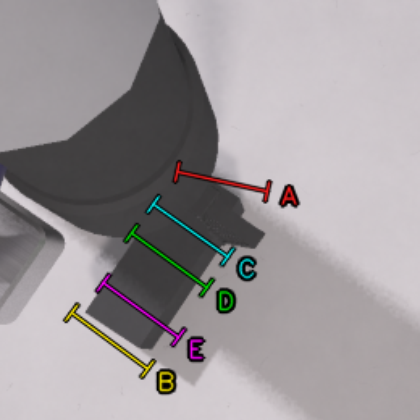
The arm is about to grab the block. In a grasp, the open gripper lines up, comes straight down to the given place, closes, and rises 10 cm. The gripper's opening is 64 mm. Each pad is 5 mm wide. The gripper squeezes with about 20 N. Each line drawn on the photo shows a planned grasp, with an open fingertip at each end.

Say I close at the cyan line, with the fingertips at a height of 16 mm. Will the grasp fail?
No.
